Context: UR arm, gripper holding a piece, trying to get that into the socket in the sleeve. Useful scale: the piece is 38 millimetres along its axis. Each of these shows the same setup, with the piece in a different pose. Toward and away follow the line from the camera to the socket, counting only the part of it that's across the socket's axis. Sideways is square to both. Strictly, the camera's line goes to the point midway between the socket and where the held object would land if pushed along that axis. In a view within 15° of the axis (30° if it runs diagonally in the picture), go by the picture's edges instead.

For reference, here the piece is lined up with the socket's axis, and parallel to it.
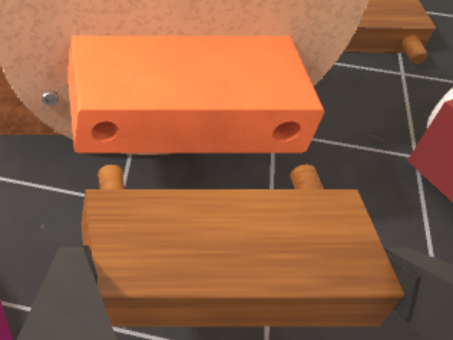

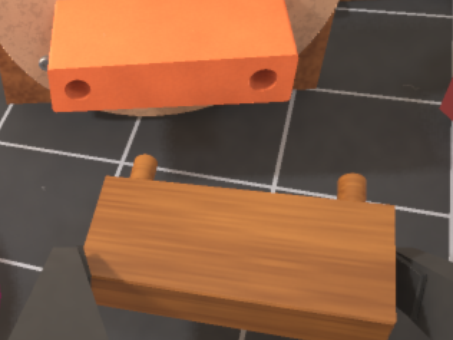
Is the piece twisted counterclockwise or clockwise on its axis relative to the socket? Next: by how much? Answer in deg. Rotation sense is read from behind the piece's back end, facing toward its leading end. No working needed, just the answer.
2 degrees counterclockwise

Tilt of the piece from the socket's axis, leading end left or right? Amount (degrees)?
12 degrees right

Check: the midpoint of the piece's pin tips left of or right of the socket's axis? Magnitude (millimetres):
15.1 mm right

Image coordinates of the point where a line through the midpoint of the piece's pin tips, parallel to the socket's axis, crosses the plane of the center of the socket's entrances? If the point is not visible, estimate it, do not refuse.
(234,102)

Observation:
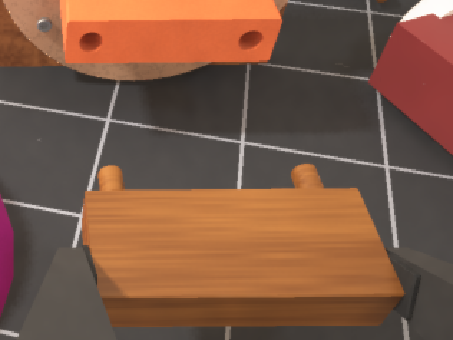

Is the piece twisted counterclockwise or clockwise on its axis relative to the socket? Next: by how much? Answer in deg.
0 degrees

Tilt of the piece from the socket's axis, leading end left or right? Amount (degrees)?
0 degrees

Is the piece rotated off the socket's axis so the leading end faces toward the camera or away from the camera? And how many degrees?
0 degrees

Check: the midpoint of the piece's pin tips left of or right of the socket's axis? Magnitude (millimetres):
0.4 mm right

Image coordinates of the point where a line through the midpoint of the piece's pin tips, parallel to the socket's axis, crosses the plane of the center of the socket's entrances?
(172,41)

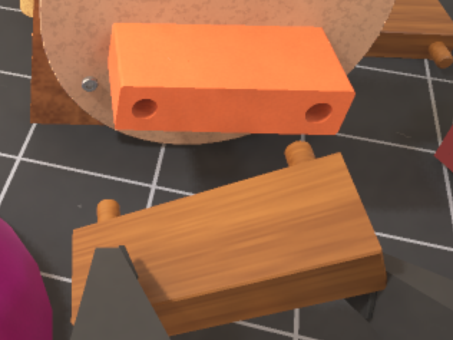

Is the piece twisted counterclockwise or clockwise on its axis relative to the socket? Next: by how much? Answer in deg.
27 degrees counterclockwise

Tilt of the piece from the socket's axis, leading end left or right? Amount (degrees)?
1 degree right

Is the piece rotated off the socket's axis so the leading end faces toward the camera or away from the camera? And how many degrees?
4 degrees away

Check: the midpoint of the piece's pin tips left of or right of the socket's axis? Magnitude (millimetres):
11.3 mm left

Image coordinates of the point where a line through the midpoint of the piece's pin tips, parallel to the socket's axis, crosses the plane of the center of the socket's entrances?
(183,113)

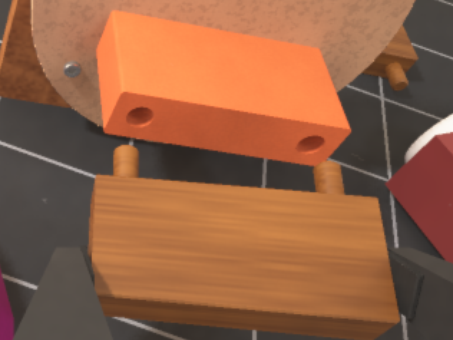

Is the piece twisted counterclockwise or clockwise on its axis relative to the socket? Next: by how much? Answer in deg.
12 degrees counterclockwise

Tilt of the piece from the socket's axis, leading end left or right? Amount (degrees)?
8 degrees right

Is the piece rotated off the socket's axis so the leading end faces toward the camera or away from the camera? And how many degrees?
5 degrees toward

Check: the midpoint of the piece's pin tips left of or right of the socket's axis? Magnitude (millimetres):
1.7 mm left

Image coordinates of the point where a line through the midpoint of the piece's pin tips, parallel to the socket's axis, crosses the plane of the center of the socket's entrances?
(215,115)

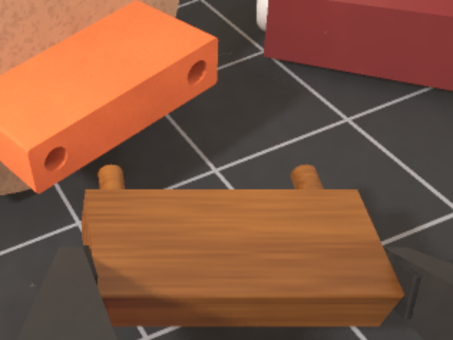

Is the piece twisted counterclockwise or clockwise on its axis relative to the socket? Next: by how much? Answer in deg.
10 degrees clockwise

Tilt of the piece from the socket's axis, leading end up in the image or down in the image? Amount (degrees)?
29 degrees up

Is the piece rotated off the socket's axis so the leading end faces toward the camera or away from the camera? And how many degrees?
20 degrees away

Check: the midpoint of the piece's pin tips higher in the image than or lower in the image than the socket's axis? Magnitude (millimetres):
1.3 mm lower

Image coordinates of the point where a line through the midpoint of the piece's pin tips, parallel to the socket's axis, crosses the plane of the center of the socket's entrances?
(142,129)

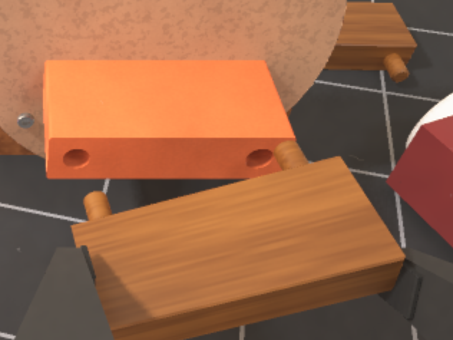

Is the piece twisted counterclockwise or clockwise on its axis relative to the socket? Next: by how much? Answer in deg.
14 degrees counterclockwise

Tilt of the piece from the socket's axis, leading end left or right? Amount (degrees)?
7 degrees left

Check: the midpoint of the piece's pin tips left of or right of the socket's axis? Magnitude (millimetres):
3.8 mm right

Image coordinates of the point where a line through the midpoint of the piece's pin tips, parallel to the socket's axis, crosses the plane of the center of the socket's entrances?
(182,148)

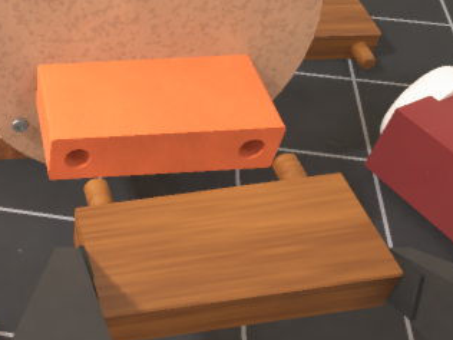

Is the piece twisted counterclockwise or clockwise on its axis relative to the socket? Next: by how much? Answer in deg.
3 degrees counterclockwise

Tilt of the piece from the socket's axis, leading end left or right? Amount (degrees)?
3 degrees left

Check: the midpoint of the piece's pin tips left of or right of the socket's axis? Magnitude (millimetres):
4.0 mm right

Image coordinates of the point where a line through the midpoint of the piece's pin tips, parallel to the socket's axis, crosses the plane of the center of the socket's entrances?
(175,133)
